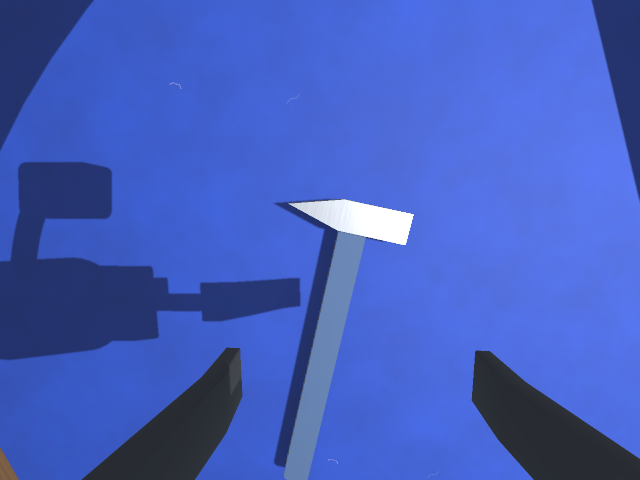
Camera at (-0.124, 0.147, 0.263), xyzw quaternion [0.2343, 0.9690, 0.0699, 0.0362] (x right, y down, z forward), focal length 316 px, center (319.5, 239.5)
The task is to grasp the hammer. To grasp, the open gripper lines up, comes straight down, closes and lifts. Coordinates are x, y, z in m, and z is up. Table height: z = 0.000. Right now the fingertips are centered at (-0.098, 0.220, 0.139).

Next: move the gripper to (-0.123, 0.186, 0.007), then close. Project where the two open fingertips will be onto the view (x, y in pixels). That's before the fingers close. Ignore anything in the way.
(293, 235) and (413, 235)

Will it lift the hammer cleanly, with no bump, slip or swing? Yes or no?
Yes
